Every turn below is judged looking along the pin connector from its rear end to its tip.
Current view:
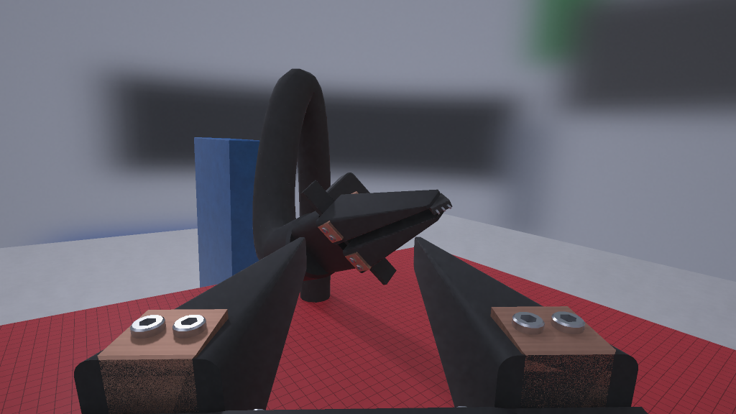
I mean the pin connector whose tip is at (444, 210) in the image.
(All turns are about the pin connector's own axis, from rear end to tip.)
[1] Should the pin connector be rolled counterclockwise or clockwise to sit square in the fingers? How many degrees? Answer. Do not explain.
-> Clockwise, 14°

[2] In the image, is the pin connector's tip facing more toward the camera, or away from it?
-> Toward

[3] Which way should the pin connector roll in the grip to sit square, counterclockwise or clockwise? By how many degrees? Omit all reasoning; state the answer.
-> Clockwise, 14°
